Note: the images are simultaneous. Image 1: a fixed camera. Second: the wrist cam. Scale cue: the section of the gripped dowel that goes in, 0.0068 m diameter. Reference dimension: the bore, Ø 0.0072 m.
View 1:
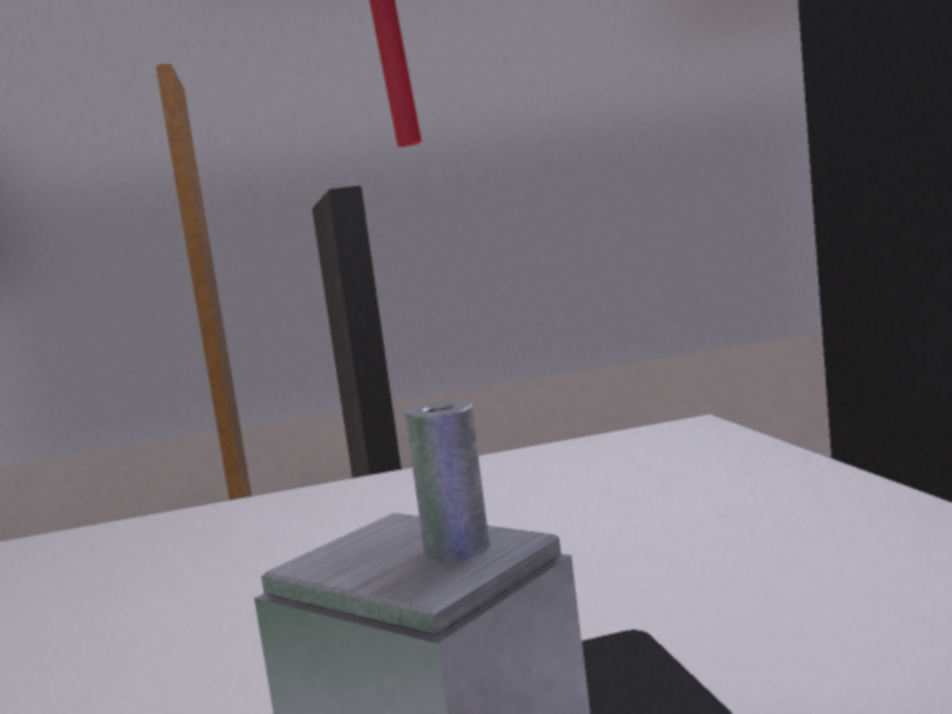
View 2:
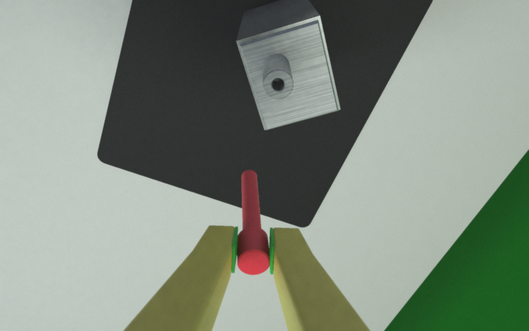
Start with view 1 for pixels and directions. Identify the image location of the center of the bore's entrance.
[438, 408]
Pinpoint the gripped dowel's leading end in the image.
[410, 145]
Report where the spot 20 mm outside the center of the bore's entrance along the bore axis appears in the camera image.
[427, 330]
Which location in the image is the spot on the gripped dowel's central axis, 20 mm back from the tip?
[395, 70]
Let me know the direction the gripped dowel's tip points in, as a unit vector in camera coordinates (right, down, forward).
[0.18, 0.97, 0.16]
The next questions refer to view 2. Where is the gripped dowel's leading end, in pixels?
[249, 176]
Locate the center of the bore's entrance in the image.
[278, 84]
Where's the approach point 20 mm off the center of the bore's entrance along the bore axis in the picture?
[279, 96]
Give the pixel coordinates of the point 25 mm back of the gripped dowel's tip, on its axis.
[250, 209]
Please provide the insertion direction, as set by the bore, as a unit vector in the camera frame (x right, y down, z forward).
[0.00, -0.47, 0.88]
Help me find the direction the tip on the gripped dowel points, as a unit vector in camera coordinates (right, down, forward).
[-0.06, -0.49, 0.87]
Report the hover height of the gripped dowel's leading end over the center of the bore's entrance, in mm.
68.1
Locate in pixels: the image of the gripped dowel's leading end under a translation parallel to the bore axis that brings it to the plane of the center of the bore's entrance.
[252, 118]
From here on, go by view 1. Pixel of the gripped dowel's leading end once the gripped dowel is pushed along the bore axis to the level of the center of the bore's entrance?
[442, 391]
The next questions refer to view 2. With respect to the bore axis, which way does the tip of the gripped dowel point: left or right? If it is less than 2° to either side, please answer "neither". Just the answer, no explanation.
Left
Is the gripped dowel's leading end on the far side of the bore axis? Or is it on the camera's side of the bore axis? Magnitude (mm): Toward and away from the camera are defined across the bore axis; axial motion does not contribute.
19.7 mm to the far side
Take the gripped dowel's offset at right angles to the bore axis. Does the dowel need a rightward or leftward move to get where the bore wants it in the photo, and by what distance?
Rightward, 14.5 mm
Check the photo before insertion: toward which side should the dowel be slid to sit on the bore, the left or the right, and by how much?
The right, 14.5 mm
